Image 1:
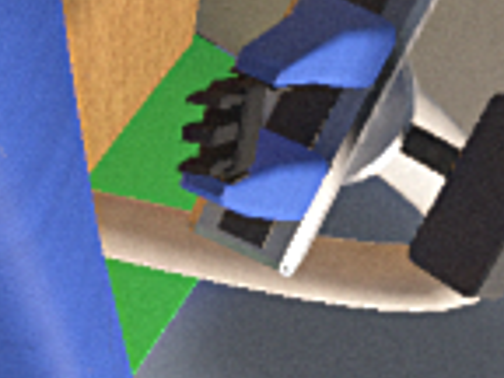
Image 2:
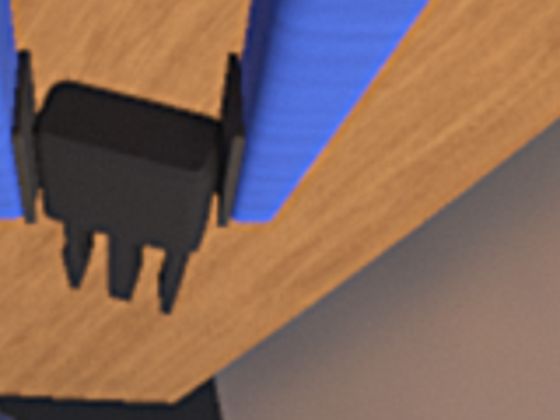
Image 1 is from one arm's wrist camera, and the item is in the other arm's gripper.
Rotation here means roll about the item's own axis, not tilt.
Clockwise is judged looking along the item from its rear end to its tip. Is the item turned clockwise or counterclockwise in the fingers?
clockwise
